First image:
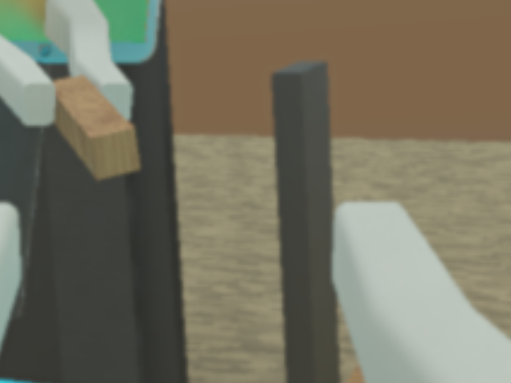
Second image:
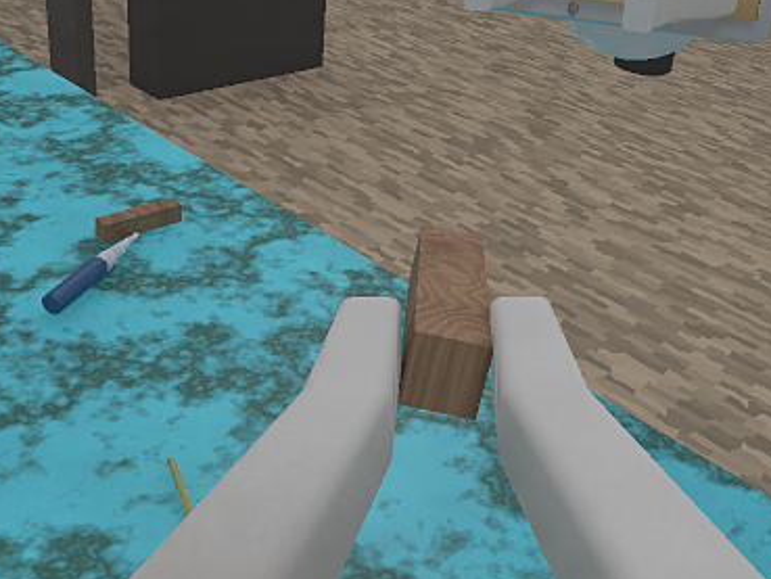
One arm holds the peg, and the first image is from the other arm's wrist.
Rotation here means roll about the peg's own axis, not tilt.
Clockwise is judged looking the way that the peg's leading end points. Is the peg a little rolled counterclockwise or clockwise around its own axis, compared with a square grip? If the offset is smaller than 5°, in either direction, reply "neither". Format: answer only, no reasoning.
Clockwise
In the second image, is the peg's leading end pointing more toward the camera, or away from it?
Away
